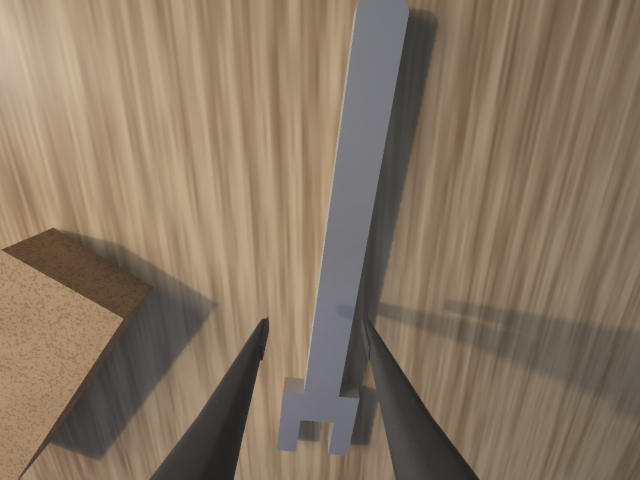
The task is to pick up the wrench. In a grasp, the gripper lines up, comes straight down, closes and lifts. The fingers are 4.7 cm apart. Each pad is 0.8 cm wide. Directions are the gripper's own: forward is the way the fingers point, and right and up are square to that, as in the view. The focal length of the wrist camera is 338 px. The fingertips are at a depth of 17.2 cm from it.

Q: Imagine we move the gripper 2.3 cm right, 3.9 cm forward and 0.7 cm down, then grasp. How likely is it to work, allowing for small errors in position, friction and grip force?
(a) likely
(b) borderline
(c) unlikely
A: b

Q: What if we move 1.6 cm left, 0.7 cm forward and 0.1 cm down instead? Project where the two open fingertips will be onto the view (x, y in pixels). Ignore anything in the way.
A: (239, 317) and (328, 317)

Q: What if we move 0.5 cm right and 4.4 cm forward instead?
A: (286, 283) and (361, 283)

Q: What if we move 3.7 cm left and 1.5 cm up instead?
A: (192, 298) and (288, 298)

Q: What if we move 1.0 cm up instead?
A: (268, 307) and (362, 307)

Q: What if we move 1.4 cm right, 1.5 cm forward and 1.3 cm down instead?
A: (297, 327) and (381, 327)

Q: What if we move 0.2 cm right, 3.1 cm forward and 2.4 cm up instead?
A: (278, 256) and (360, 256)
